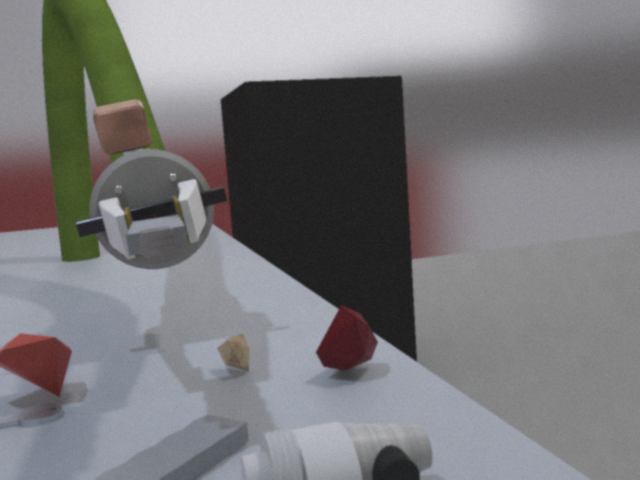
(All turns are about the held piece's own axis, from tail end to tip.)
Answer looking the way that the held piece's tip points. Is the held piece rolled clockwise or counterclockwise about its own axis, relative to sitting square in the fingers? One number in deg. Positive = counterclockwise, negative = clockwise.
5.3
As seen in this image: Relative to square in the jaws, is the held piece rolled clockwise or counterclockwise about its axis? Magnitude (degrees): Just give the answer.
clockwise, 5.3°
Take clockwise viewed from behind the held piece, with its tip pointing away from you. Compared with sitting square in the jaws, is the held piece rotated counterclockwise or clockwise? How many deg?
counterclockwise, 5.3°
